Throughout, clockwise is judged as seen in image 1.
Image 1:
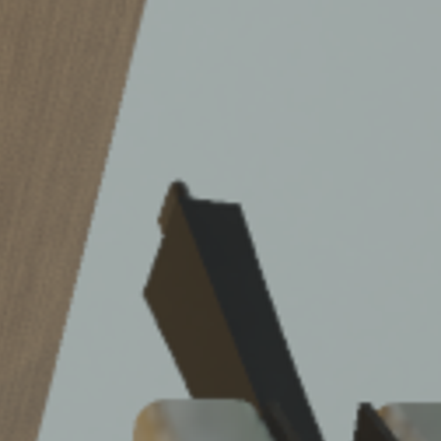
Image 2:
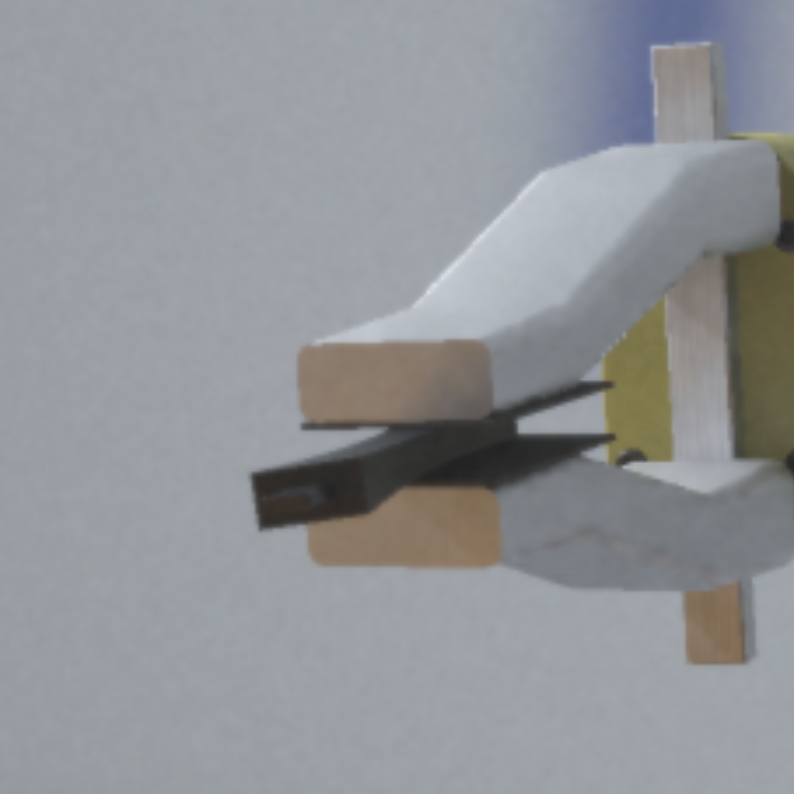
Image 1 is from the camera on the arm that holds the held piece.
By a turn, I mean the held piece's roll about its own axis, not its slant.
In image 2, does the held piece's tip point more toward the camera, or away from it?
Toward
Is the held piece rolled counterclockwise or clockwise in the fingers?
Clockwise
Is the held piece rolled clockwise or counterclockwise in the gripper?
Clockwise
